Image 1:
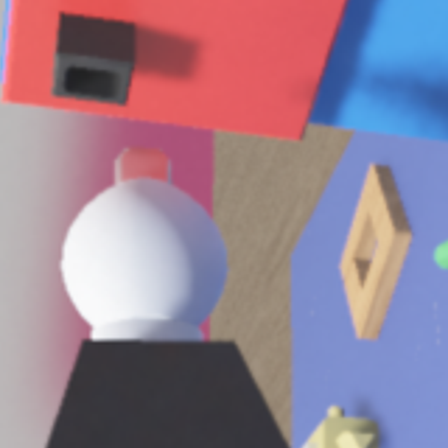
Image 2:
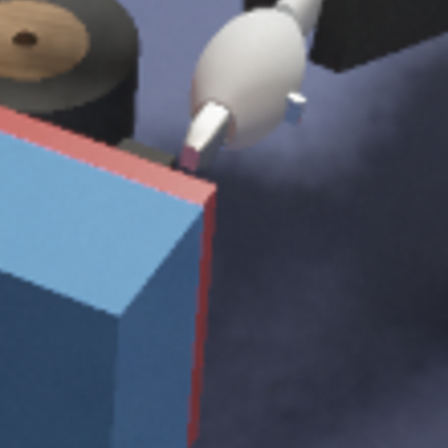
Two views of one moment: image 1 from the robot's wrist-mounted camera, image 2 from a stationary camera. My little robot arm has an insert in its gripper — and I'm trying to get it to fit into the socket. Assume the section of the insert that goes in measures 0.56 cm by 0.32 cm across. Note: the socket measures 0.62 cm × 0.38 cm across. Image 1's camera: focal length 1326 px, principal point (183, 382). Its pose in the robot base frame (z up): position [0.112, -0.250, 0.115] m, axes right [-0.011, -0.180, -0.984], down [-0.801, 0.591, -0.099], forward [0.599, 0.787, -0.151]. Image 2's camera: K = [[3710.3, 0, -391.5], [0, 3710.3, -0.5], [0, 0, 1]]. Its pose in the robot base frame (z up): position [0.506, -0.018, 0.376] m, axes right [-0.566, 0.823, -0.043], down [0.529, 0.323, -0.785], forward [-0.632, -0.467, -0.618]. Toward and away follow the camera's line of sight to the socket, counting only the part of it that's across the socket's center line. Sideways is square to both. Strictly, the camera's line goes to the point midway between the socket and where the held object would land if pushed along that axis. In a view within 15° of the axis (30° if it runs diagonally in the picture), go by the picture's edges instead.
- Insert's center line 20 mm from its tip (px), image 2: (262, 60)
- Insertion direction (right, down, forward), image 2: [-0.55, 0.54, -0.64]
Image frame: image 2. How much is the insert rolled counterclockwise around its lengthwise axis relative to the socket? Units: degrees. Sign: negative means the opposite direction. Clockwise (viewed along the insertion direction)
7.0
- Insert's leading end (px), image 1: (142, 154)
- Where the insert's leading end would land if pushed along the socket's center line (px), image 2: (146, 212)
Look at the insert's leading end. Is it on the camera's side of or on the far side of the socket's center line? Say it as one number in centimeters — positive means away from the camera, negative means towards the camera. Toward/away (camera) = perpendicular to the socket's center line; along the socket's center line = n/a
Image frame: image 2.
0.52
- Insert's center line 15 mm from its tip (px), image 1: (145, 256)
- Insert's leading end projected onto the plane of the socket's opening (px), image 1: (143, 88)
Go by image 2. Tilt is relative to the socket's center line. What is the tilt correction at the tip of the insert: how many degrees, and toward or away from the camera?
1.7° away from the camera
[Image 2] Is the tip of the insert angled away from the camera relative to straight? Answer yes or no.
no
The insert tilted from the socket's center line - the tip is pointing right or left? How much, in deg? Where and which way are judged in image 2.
1.3° right
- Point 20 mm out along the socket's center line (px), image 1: (86, 211)
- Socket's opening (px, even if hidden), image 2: (150, 174)
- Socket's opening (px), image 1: (92, 82)
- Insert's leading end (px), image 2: (190, 157)
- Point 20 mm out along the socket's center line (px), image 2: (230, 74)
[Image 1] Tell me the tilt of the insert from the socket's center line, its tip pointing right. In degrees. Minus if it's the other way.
-1.2
